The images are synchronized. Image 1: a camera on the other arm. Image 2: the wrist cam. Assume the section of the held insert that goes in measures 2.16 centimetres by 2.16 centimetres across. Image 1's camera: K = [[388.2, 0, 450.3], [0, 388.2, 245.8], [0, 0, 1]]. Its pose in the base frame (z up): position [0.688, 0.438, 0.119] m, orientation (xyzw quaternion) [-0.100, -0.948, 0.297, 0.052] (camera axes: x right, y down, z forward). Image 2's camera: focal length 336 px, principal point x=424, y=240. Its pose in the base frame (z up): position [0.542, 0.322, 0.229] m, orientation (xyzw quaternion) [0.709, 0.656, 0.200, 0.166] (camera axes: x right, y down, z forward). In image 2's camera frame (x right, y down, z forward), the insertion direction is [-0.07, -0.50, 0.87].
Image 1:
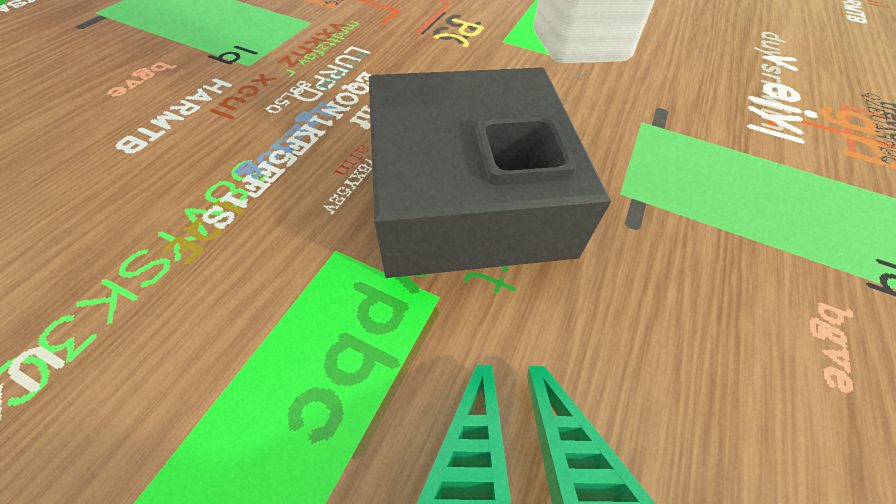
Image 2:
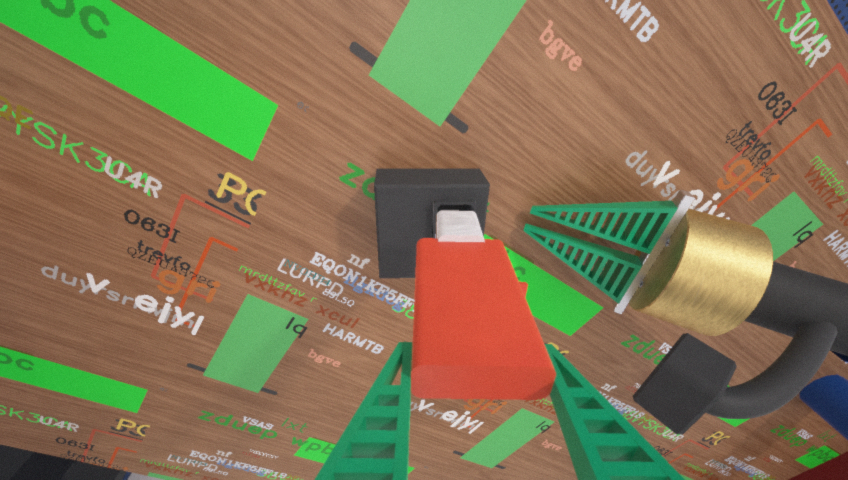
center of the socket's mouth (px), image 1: x=524, y=142
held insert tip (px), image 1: x=579, y=43
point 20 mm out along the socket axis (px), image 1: x=538, y=84
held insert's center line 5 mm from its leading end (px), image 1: x=585, y=23
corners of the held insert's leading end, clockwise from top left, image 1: x=532, y=28, x=601, y=26, x=632, y=60, x=555, y=63
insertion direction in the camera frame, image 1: [-0.04, 0.57, 0.82]
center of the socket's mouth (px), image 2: x=454, y=221
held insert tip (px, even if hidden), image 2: x=455, y=227
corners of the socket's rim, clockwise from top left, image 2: x=437, y=205, x=472, y=205, x=469, y=236, x=436, y=236
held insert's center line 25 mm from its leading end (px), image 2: x=459, y=251
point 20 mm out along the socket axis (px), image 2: x=459, y=236
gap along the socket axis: 28.7 mm
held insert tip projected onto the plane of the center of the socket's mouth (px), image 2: x=448, y=206
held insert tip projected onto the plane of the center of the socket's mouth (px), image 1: x=552, y=131

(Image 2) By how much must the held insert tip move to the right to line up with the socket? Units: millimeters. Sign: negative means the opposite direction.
0.4

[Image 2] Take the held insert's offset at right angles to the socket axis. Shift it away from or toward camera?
Away

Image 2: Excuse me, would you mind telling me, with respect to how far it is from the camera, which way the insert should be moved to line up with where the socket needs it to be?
Farther from the camera

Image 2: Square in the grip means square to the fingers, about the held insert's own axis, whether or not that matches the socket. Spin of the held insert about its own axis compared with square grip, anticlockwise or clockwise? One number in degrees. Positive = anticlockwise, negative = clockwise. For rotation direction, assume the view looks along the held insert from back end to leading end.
0

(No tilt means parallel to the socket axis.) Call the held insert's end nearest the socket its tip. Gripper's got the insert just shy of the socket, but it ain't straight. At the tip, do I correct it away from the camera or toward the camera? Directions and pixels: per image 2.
Toward

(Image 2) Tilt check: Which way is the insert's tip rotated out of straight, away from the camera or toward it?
The tip is rotated 2° away from the camera.

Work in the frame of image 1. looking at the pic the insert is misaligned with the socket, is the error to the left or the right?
to the right

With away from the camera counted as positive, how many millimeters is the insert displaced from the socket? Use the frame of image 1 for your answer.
8.2 mm
